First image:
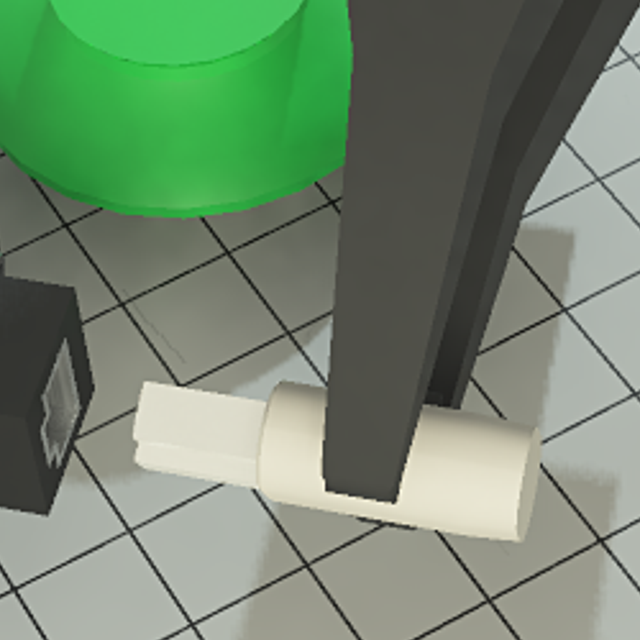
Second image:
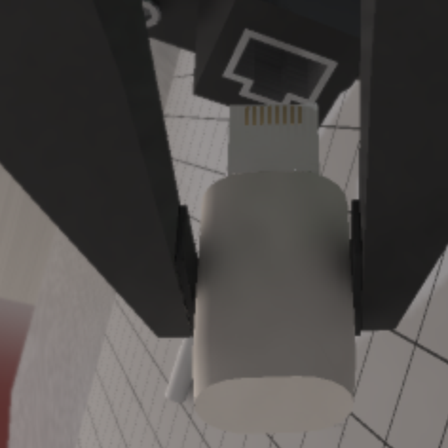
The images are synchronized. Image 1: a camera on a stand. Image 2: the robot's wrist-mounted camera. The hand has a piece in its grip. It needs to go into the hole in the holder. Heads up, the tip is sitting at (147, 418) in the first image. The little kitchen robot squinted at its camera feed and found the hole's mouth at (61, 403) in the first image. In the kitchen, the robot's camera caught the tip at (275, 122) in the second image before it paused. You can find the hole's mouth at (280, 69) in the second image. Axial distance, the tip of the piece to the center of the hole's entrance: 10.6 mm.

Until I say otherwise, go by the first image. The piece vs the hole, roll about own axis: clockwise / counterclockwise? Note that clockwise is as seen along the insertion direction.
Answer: counterclockwise

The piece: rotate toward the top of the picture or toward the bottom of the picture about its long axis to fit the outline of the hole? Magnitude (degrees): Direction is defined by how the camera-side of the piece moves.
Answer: 26.2° up

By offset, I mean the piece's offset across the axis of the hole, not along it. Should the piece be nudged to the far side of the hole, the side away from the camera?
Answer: Yes

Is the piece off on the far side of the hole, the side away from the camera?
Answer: No

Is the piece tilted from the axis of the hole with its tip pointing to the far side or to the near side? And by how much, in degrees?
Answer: 0.2° to the far side

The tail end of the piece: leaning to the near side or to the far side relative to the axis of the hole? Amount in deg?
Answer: 0.2° to the near side

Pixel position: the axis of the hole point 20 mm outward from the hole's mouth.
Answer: (227, 432)

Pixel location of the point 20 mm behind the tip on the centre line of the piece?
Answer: (316, 447)

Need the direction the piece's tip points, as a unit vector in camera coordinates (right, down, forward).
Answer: [-0.96, -0.17, 0.20]

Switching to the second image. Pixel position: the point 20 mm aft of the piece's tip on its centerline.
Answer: (274, 234)

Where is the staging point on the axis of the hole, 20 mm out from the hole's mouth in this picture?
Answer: (280, 172)

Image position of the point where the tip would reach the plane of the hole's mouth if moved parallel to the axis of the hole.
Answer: (275, 69)

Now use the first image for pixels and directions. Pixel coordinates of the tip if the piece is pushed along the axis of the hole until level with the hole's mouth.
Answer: (59, 402)
